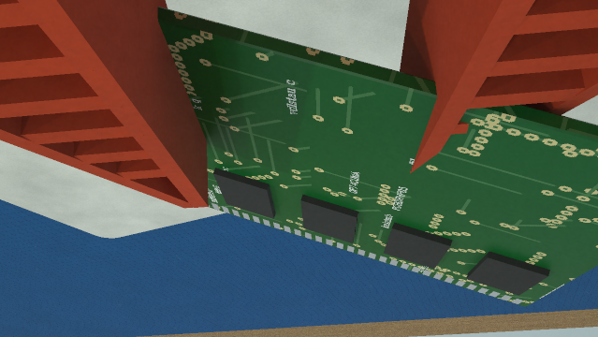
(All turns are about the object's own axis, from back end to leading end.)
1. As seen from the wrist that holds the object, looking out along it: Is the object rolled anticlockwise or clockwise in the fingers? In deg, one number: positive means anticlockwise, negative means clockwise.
-23
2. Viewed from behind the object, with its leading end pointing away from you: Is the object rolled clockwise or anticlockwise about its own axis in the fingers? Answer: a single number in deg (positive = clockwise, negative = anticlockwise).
23
